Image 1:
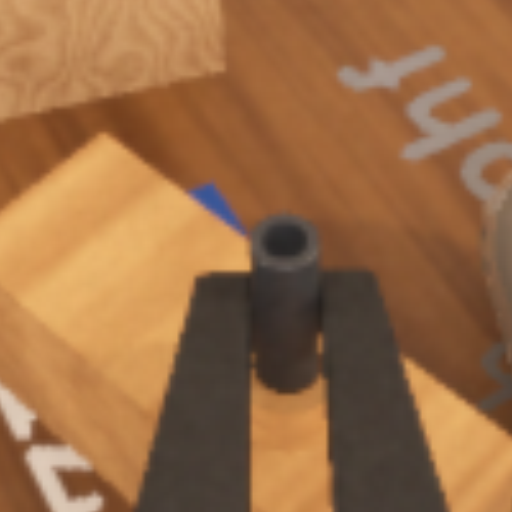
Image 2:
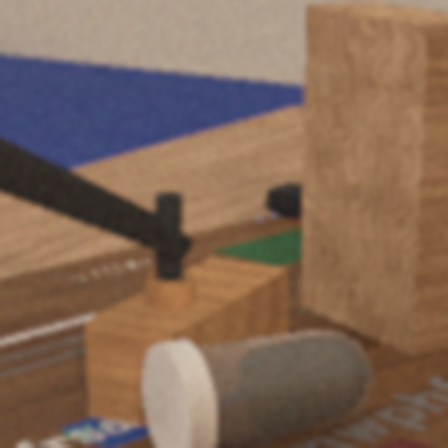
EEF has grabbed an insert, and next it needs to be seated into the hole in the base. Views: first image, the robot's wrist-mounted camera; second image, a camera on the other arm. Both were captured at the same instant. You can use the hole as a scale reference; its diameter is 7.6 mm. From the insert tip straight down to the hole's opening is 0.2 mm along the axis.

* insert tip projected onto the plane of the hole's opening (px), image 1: (287, 364)
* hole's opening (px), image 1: (287, 363)

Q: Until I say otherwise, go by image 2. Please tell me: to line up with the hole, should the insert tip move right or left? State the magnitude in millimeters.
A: right, 0.1 mm
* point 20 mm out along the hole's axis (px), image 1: (284, 246)
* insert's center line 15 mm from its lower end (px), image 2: (169, 217)
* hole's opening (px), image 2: (170, 276)
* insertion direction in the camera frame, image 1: [0.03, 0.75, 0.66]
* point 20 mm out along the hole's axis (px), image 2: (168, 198)
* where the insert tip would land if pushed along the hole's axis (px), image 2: (169, 276)
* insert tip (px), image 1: (287, 363)
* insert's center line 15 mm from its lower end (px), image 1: (285, 276)
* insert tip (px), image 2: (169, 275)

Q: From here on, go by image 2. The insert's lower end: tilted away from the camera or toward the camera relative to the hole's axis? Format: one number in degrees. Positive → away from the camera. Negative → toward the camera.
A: 0

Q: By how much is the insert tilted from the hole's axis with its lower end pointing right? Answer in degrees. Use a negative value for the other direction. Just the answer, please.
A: 0

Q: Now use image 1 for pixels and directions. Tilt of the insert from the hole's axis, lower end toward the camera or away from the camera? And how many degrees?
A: 0°
